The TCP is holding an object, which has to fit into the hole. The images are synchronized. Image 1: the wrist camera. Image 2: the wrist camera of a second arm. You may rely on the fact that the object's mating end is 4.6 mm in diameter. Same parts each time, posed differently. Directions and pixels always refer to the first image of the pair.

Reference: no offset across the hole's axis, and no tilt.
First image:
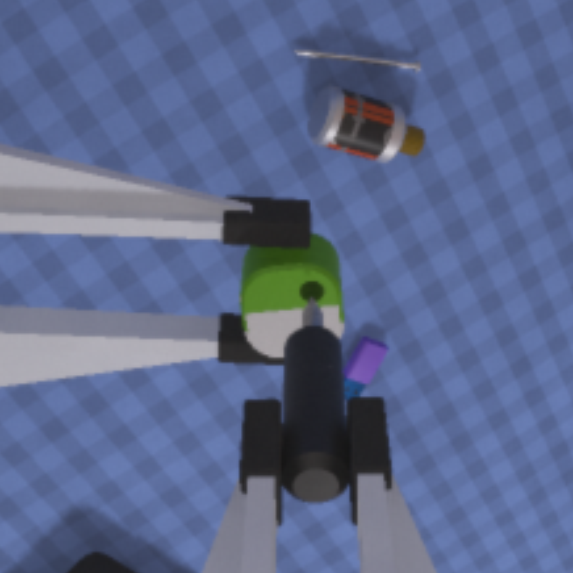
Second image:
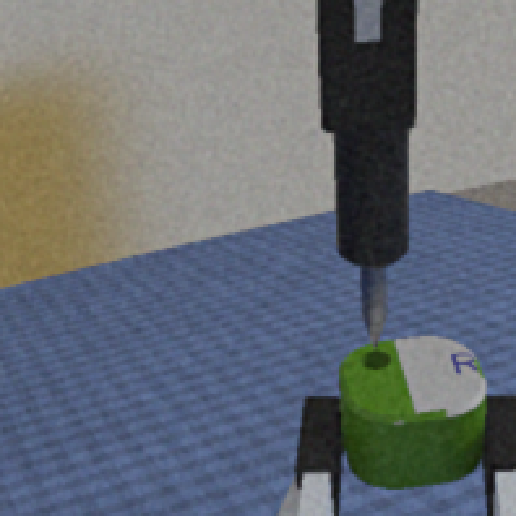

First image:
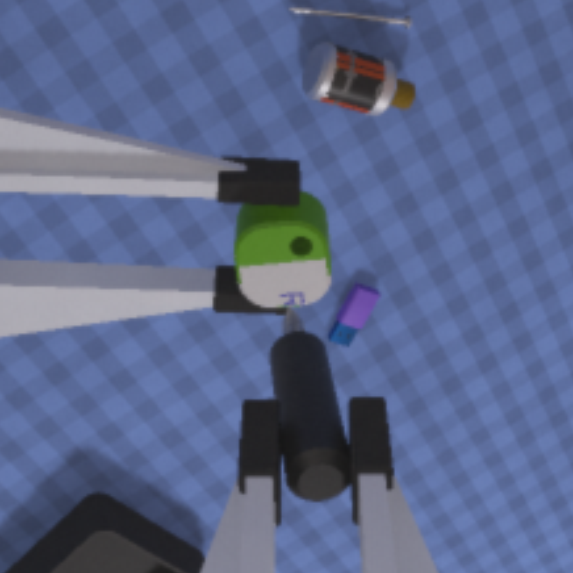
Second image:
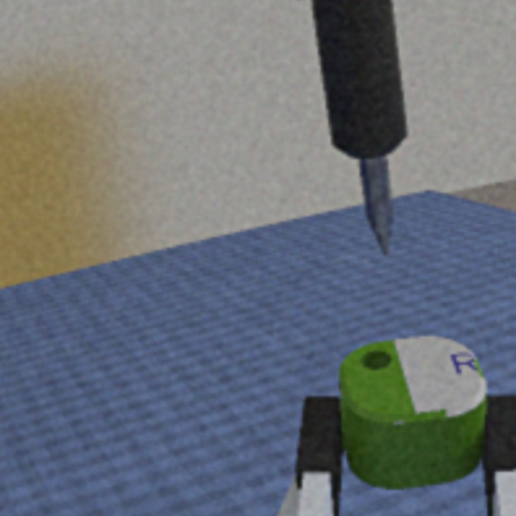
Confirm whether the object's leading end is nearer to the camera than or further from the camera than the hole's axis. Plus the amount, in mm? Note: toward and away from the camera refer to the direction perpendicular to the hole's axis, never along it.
2.0 mm further
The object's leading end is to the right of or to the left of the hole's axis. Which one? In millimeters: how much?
2.4 mm left
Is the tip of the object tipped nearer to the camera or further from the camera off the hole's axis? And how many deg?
6° further

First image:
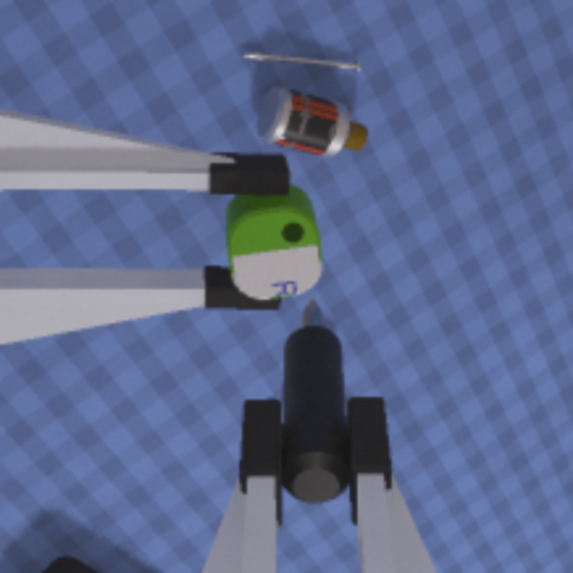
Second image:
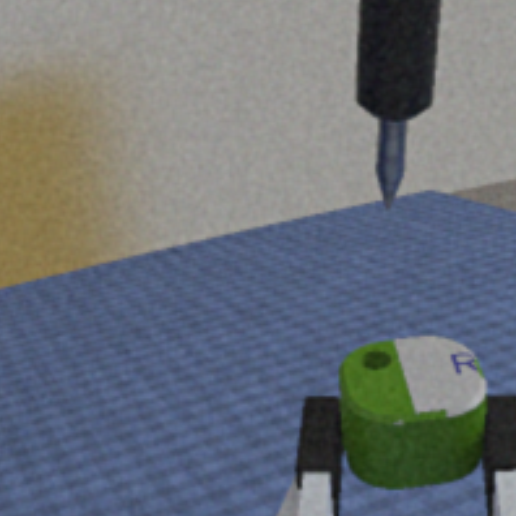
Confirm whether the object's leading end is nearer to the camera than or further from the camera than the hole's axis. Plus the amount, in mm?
2.9 mm further
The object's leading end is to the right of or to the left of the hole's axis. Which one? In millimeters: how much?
1.4 mm right
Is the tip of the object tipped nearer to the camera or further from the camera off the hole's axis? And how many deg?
2° nearer

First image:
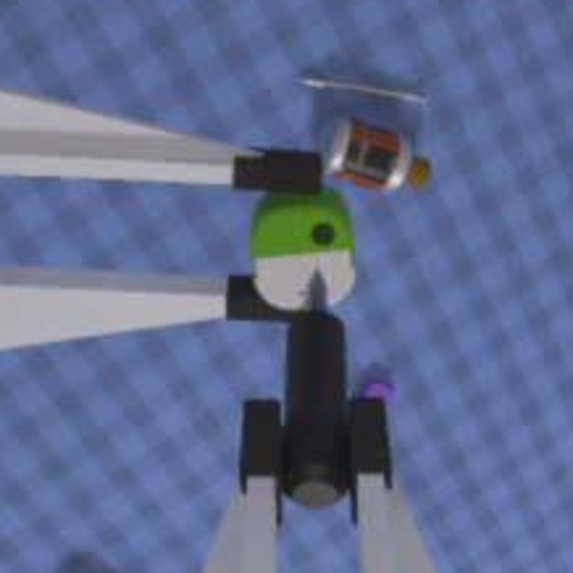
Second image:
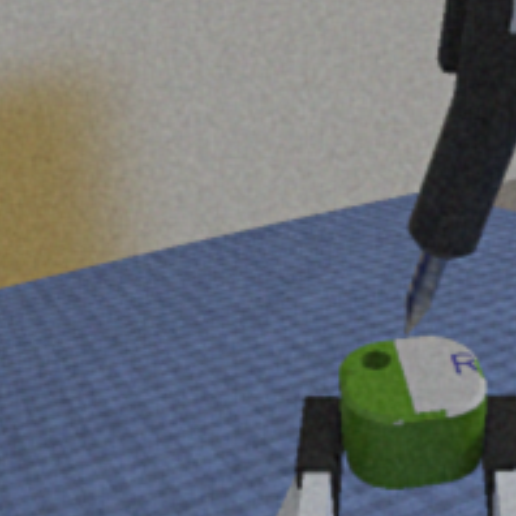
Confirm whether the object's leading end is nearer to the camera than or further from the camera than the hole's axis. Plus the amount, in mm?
5.2 mm further
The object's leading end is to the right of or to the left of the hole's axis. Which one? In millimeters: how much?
1.6 mm left
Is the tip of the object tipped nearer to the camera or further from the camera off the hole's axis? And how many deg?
17° nearer

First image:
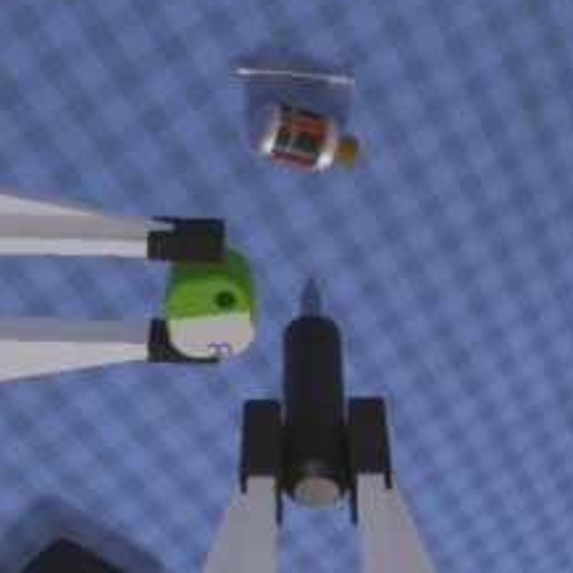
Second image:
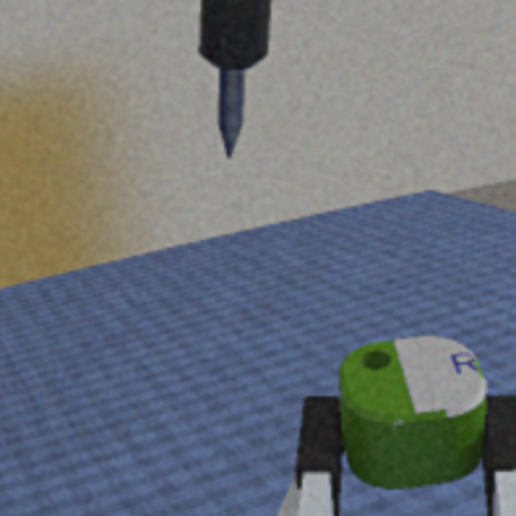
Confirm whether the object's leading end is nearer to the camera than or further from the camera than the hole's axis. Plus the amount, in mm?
25.0 mm nearer
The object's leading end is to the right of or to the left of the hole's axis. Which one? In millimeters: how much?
19.8 mm right
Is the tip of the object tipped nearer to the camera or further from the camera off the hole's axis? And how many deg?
6° nearer

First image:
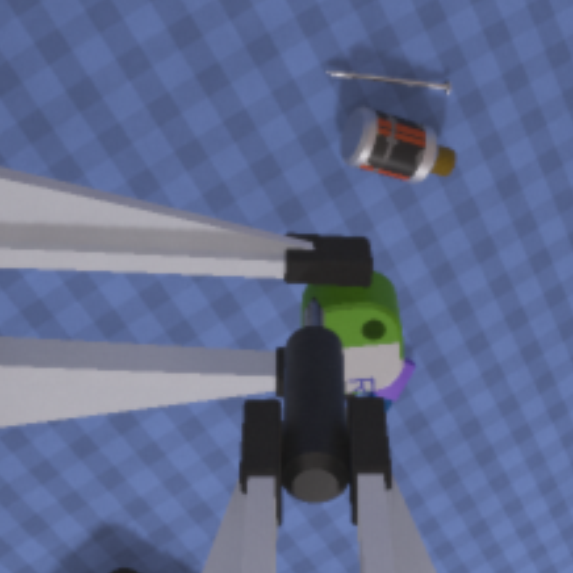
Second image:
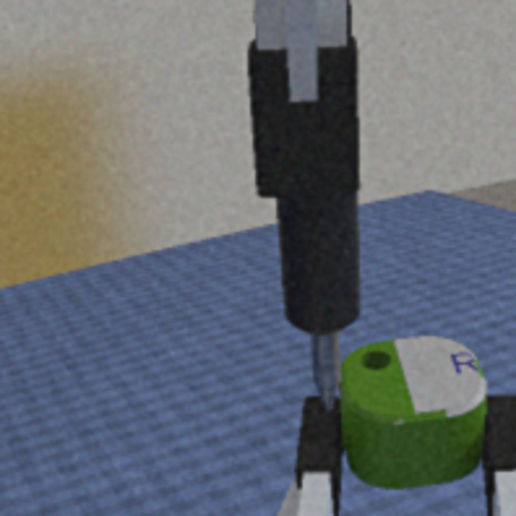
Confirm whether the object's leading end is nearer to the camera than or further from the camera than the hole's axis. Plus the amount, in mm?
9.5 mm nearer
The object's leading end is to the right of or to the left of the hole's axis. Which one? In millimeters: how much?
12.7 mm left
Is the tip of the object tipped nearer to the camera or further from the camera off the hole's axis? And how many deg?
0°
